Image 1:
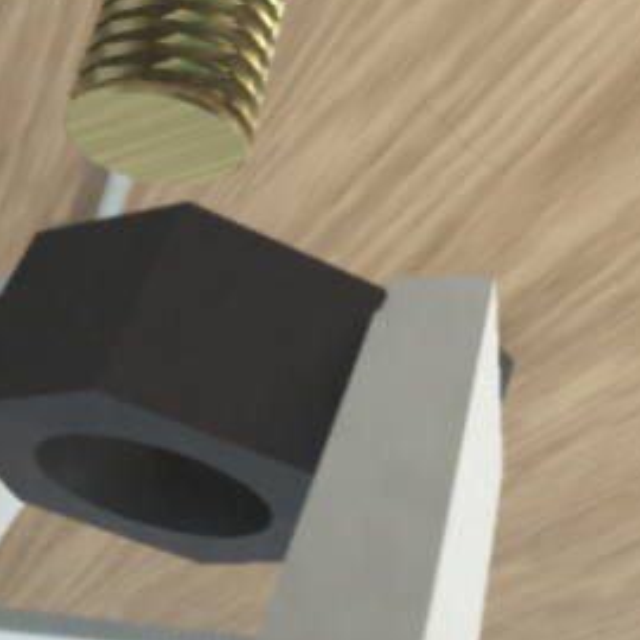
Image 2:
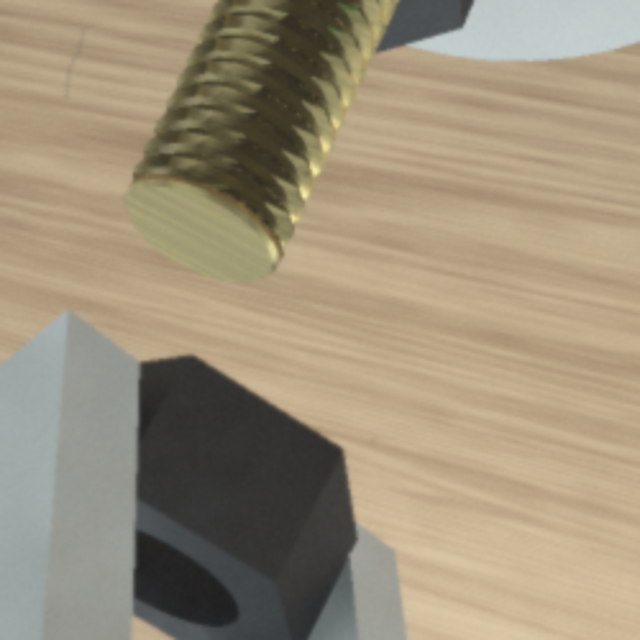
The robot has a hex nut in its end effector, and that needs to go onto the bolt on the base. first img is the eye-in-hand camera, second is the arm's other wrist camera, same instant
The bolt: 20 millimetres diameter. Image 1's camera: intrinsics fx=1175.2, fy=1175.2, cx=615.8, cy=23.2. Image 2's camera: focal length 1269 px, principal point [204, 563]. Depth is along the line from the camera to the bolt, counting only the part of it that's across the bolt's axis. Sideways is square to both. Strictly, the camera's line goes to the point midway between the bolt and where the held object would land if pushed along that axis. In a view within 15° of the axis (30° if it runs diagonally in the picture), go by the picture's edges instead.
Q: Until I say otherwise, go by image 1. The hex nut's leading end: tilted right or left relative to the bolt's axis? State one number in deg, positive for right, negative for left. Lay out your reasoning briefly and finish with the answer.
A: Leading end at [231, 310]
10 mm back along its center line: [188, 410]
If it were straight, that would be at [208, 415]
The difference has a component of 20.6 px left
At about 11.77 px/mm, that's 20.6 / 11.77 = 1.8 mm
Its rear end leans asin(1.8 / 10) = 10° that way, so its leading end points right
Answer: 10
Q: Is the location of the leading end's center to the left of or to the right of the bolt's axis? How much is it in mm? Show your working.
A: Leading end at [231, 310], bolt at [156, 141]
Gap along the axis ≈ 20.9 mm
Pushed straight on, it lands at [271, 124]
Its miss has a component of 107.7 px right
Scale that way ≈ 9.88 px/mm
Offset = 107.7 / 9.88 = 10.9 mm
Answer: 10.9 mm right
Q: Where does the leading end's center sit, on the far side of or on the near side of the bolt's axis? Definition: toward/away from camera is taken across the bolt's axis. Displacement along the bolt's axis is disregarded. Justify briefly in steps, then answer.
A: Image 1: leading end at [231, 310], bolt at [156, 141]
Image 2: leading end at [223, 453], bolt at [198, 236]
Let g be the gap along the axis, d the offset away from image 1's camera, and s the offset to the right in image 1
s ≈ 10.9 mm
In image 1 it looks 13.7 mm out along the axis: 0.86 g + 0.51 d - 0.02 s = 13.7
In image 2 it looks 13.0 mm across the axis (right is positive): -0.78 d + 0.62 s = 13.0
Solving: g = 20.9 mm, d = -8.0 mm
Answer: near side
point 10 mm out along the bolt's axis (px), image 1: [132, 224]
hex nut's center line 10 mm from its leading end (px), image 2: [184, 523]
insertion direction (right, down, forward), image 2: [0.39, -0.89, 0.22]
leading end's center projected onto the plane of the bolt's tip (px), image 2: [292, 298]
